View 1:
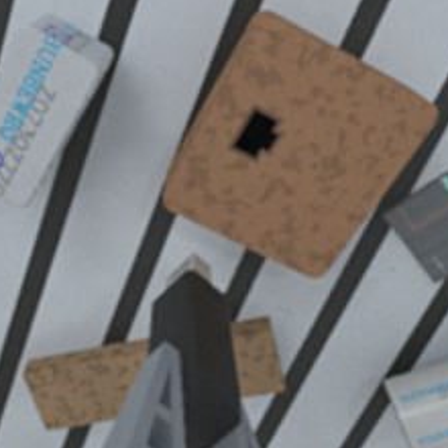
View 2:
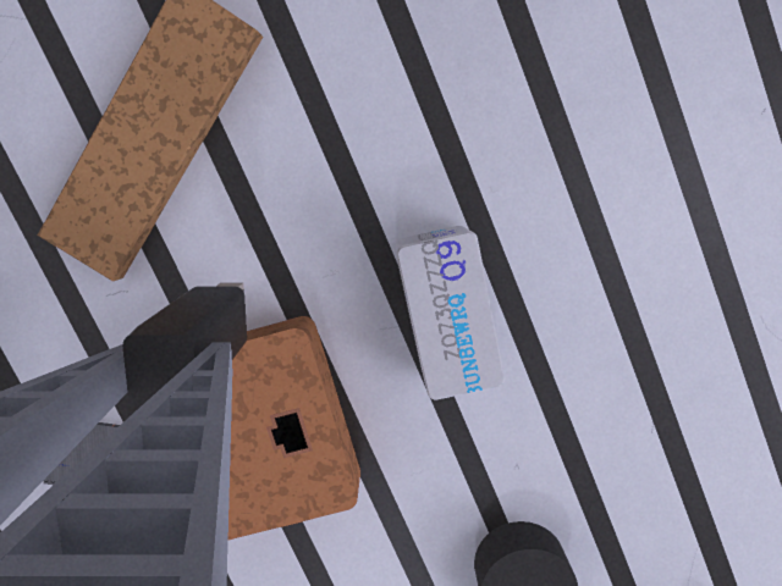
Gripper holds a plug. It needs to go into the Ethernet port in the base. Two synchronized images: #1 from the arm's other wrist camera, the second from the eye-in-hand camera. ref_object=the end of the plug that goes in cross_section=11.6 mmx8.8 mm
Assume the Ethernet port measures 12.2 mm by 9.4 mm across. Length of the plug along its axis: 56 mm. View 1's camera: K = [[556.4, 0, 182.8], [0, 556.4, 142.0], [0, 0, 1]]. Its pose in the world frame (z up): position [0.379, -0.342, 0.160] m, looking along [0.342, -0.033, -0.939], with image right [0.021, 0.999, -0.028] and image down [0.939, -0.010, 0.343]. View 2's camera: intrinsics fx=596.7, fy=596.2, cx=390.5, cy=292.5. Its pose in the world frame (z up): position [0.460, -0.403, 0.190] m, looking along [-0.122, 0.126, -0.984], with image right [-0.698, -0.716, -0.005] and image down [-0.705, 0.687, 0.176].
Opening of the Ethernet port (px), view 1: (255, 134)
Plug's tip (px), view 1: (188, 271)
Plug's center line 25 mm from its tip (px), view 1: (189, 324)
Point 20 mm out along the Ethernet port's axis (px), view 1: (263, 161)
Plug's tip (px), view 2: (233, 301)
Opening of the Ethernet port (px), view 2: (291, 433)
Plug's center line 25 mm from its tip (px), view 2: (207, 326)
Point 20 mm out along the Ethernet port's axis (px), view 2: (279, 462)
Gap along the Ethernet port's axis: 4.4 mm
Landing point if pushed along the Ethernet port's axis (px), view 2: (237, 298)
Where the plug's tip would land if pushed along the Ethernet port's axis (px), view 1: (188, 263)
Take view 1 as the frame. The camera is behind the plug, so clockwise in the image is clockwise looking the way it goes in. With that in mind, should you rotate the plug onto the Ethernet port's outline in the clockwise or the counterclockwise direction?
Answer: Rotate it in the counterclockwise direction.
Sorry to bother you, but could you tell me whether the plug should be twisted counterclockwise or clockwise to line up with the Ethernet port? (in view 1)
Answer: Counterclockwise
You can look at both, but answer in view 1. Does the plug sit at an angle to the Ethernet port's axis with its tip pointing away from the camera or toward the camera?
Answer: Away
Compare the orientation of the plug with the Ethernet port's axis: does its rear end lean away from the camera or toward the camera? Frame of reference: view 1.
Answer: Toward
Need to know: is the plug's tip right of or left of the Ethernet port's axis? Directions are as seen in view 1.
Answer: Left
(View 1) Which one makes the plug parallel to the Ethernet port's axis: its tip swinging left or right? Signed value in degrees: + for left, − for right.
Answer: -2
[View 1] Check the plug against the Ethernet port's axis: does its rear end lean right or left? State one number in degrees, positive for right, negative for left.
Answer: 2
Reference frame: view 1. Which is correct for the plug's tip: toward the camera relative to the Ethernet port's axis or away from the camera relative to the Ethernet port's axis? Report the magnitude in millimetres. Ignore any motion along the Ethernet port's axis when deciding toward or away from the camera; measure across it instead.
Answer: Away, 38.9 mm
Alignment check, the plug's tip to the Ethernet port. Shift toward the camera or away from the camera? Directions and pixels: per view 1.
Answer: Toward
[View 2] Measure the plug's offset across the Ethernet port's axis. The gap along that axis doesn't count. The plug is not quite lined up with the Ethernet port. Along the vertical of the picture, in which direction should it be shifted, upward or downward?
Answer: Downward
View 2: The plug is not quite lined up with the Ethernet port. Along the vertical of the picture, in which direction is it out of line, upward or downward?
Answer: Upward
